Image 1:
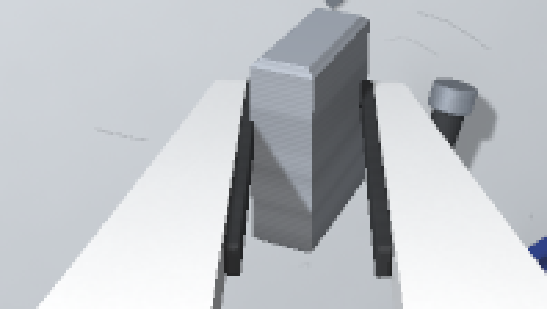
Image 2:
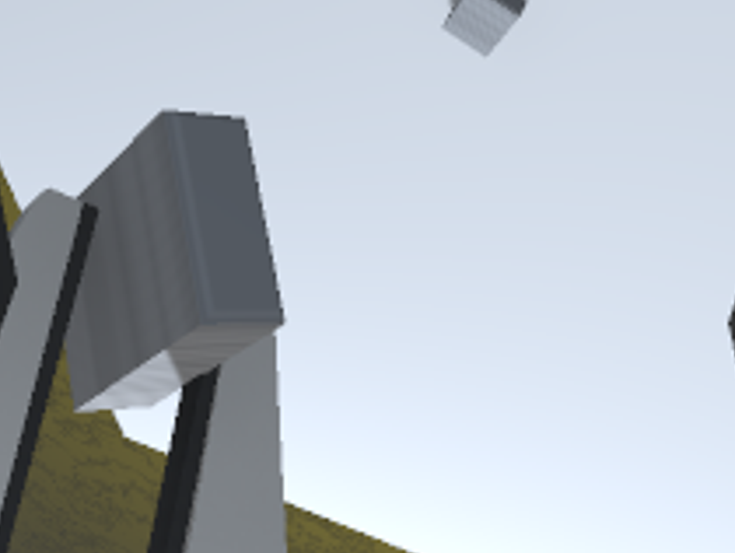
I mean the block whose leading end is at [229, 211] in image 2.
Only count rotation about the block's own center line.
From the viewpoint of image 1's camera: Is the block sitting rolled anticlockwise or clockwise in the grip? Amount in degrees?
clockwise, 22.8°
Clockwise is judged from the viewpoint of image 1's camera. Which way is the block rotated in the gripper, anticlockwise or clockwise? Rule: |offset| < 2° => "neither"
clockwise
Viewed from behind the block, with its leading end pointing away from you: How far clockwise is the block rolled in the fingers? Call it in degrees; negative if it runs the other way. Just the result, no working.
22.8
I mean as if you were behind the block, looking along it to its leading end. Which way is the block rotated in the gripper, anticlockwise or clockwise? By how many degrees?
clockwise, 22.8°
